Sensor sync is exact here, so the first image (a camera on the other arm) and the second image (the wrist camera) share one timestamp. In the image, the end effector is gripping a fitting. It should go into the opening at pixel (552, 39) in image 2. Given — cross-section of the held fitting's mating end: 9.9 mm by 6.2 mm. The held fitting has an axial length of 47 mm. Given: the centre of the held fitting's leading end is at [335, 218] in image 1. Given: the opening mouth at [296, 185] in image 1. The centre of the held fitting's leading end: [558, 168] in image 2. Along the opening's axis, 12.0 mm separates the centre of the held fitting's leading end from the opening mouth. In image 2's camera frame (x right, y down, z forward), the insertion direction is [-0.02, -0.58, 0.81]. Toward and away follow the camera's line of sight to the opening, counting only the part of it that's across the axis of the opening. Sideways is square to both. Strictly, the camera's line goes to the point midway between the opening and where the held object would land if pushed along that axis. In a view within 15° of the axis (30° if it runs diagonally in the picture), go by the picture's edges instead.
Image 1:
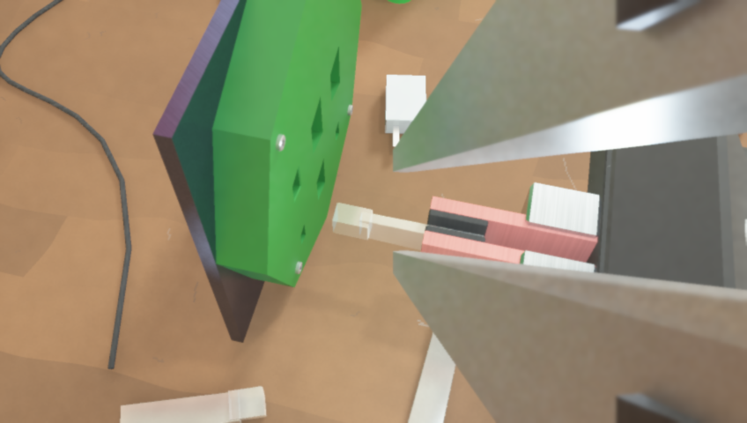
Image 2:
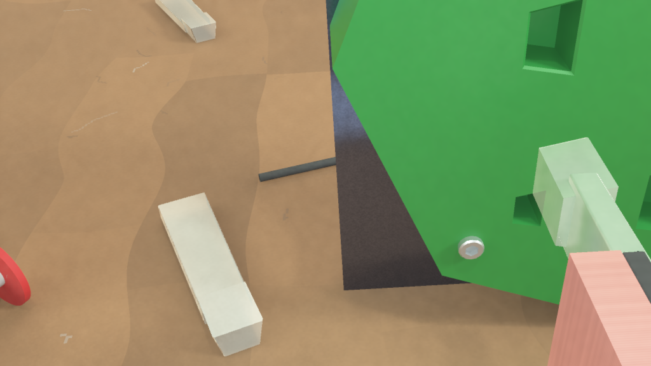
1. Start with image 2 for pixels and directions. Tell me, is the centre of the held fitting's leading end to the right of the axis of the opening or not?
No
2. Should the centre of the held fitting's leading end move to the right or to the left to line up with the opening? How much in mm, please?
Right, 8.0 mm
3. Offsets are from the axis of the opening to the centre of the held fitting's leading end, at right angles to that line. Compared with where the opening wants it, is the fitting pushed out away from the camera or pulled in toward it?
Pushed out
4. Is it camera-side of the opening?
No.
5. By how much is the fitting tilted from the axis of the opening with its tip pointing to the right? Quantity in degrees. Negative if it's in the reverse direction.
0
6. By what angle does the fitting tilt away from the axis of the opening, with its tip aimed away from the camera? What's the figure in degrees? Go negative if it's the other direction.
1
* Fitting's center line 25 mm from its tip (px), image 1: [411, 235]
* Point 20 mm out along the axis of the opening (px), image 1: [360, 198]
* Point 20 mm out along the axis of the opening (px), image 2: [603, 111]
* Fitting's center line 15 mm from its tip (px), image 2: [594, 240]
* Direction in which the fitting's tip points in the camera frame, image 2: [-0.01, -0.58, 0.82]
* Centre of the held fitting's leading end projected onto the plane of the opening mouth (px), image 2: [534, 122]
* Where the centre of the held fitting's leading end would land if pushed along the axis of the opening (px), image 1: [298, 211]
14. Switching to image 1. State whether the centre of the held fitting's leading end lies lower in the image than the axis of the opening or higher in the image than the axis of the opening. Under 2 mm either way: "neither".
Lower
